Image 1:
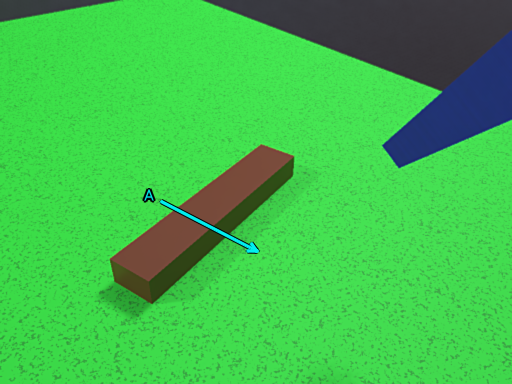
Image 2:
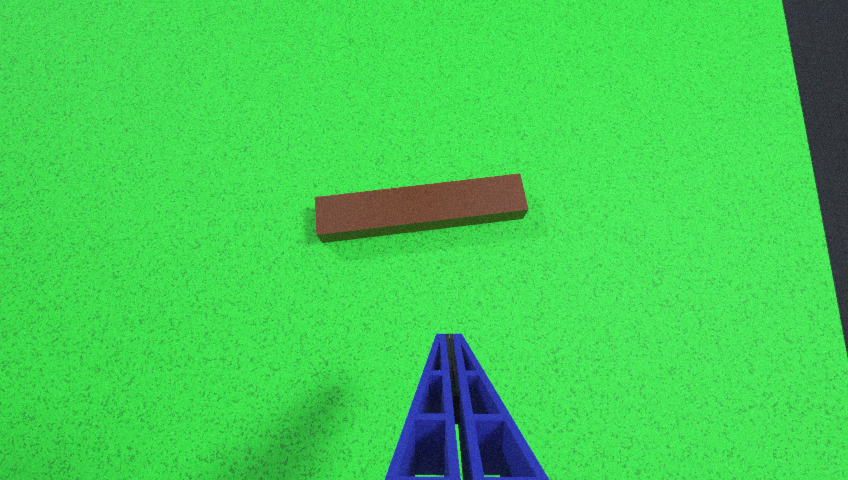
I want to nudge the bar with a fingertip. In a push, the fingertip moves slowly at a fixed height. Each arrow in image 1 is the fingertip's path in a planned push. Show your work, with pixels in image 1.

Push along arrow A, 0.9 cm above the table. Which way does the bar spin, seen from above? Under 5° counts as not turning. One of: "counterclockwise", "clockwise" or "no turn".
Center of mass: (215, 210)
Path: (161, 201) to (256, 251)
Looking along the push, its line passes 1.3 cm right of the center of mass.
Pushing on the right turns it counterclockwise.
Answer: counterclockwise
